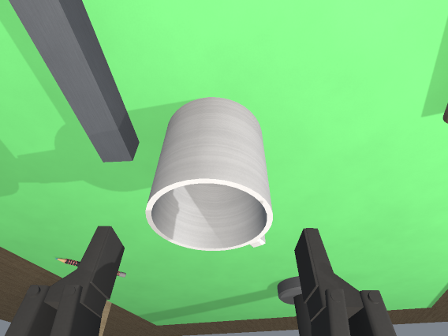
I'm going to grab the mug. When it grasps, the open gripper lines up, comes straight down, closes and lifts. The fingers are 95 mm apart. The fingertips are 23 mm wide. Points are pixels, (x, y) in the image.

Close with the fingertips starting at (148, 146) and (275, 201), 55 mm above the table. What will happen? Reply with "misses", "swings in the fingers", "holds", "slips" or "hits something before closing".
holds
